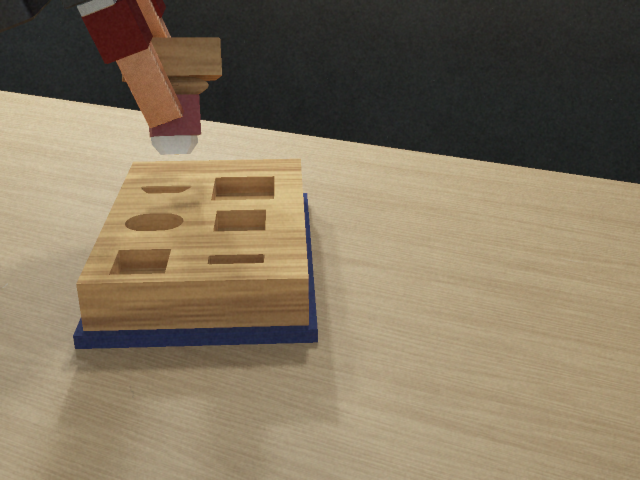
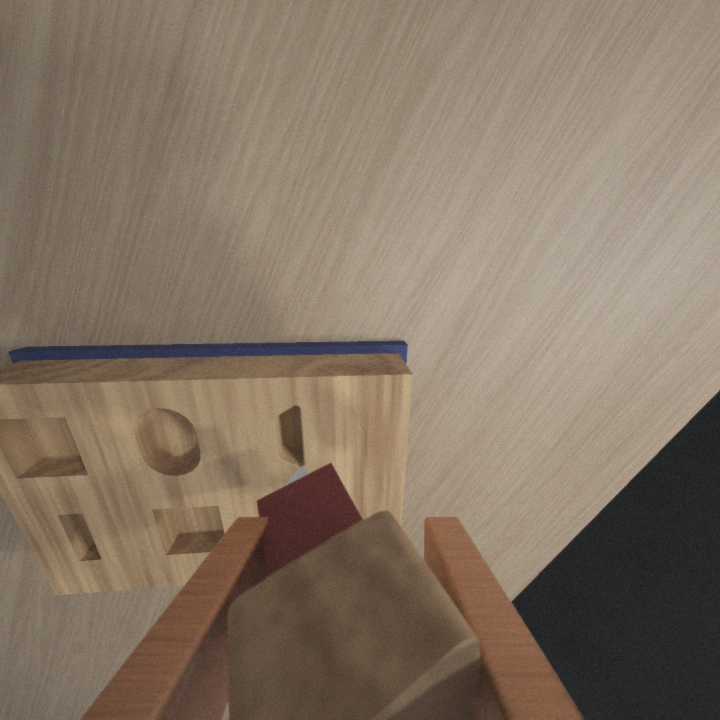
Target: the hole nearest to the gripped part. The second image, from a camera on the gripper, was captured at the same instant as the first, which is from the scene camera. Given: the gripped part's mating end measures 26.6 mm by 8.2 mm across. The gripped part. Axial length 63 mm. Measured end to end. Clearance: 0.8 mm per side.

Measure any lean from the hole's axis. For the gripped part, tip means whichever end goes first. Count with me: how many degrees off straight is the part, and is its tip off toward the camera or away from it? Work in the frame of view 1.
20 degrees, toward the camera.

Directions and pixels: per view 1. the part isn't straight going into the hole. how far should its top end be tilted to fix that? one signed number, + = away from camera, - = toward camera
-20°

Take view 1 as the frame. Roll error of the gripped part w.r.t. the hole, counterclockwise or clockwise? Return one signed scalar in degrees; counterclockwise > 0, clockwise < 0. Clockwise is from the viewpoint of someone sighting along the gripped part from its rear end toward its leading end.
14

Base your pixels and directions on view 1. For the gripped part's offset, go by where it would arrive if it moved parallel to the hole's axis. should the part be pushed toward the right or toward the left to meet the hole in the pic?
toward the left

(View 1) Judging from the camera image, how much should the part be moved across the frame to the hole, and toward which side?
7.9 mm toward the left

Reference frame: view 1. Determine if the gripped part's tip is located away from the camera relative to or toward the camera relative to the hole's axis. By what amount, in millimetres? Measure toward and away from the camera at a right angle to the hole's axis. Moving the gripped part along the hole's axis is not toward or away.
5.3 mm away

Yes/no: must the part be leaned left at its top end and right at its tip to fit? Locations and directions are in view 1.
yes
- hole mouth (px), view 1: (165, 189)
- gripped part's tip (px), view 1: (176, 154)
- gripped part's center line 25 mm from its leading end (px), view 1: (173, 110)
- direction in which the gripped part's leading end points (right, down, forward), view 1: [0.04, 0.99, 0.09]
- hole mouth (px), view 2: (289, 438)
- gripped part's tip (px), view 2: (301, 489)
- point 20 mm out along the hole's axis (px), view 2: (279, 475)
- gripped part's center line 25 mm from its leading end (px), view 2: (323, 554)
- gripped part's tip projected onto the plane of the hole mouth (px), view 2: (306, 452)
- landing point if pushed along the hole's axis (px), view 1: (178, 185)

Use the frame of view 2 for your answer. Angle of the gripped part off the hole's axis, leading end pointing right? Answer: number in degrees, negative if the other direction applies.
-20

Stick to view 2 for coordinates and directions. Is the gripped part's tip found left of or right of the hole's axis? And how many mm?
7.9 mm right

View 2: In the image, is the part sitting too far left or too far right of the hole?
Right
